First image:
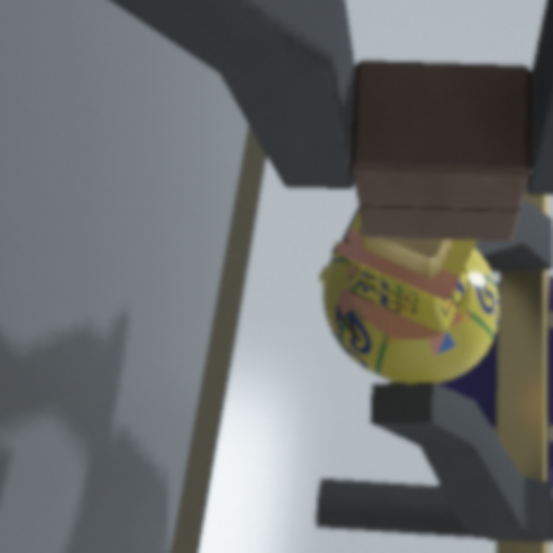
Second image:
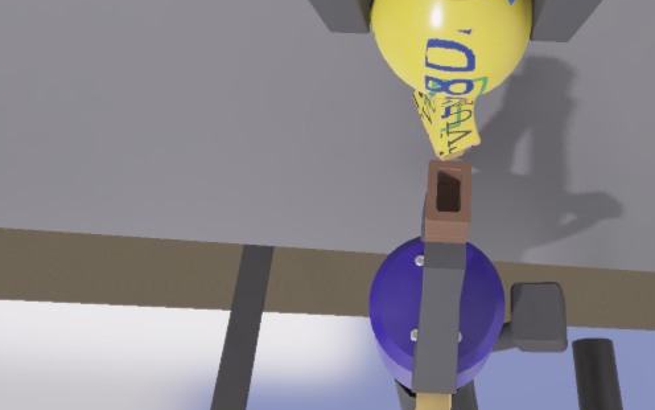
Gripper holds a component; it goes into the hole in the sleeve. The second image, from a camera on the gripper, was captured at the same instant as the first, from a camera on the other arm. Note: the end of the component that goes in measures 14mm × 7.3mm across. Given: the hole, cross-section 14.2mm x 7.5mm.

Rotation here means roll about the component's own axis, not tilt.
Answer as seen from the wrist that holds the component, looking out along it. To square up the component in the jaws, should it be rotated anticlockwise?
No
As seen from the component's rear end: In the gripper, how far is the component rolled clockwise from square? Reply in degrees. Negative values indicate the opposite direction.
-22.7
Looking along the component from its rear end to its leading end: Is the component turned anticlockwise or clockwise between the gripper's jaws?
Anticlockwise
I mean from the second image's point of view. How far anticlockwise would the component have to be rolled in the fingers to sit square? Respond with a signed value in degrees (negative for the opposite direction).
-22.7
